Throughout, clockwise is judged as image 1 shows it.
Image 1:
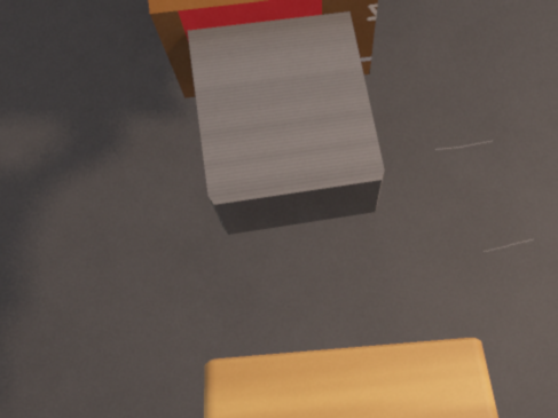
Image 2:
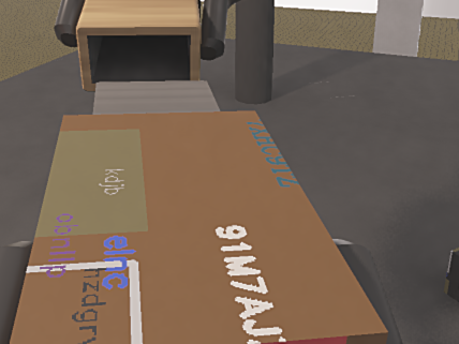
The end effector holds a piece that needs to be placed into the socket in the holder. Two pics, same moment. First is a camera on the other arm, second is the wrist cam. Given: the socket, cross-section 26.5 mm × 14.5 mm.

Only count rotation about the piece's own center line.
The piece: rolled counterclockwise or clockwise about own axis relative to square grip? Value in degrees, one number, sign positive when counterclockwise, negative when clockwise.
1.2
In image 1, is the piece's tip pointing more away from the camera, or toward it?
toward
